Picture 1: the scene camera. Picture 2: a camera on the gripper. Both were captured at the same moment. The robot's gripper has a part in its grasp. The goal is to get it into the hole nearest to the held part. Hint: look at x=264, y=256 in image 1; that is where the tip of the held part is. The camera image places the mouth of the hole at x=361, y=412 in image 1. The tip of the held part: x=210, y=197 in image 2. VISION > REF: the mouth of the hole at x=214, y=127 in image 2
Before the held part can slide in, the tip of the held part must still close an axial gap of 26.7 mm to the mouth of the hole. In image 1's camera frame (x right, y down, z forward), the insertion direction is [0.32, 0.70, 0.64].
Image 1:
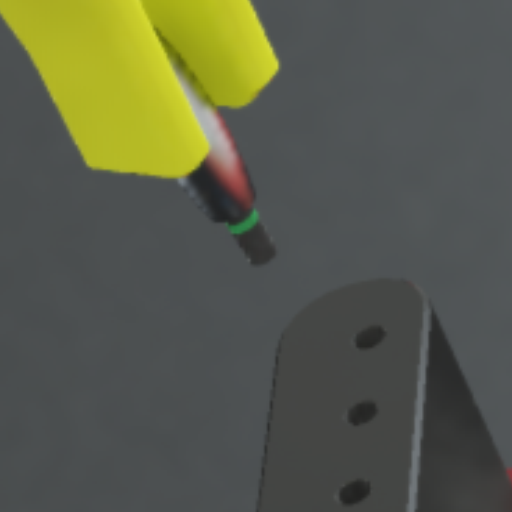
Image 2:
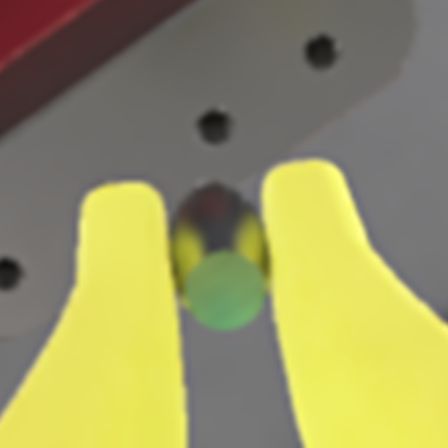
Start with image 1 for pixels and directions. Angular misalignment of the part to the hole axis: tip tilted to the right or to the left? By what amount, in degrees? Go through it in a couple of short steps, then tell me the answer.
Tip at x=264, y=256
10 mm back along its center line: x=224, y=191
If it were straight, that would be at x=232, y=191
The difference has a component of 7.3 px to the left
At about 8.58 px/mm, that's 7.3 / 8.58 = 0.9 mm
Its tail end leans asin(0.9 / 10) = 5° that way, so its tip points to the right
Final answer: 5° right
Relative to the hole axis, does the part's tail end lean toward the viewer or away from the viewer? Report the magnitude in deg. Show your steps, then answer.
If it were straight, the part would be seen about 56° from end-on
It's seen about 62° from end-on
Its tail end leans 62 - 56 = 6° away from the viewer, so its tip points toward the viewer
Final answer: 6° away
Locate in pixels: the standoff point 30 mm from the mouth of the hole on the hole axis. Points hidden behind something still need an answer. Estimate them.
x=272, y=227
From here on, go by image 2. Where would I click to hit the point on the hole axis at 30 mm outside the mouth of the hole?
x=231, y=224
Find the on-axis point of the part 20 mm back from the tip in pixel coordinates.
x=218, y=250
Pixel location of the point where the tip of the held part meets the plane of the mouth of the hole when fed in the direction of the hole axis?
x=198, y=114
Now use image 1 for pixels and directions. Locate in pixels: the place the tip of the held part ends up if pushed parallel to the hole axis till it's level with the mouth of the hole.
x=343, y=419
